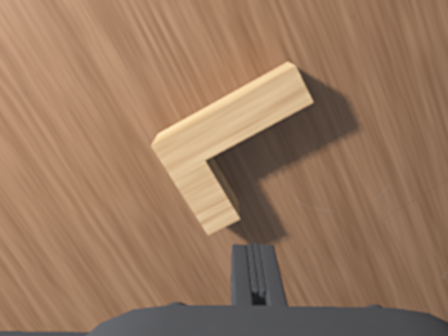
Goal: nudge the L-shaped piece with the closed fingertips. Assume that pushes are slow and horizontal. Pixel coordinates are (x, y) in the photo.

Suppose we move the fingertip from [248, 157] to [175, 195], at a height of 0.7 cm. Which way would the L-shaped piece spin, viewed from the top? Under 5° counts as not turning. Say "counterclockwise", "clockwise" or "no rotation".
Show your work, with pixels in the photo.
In the photo, it goes mostly left.
The center of mass is at [222, 142].
The push's line passes below the center of mass.
Pushing left, below the center of mass, turns it clockwise.
Answer: clockwise
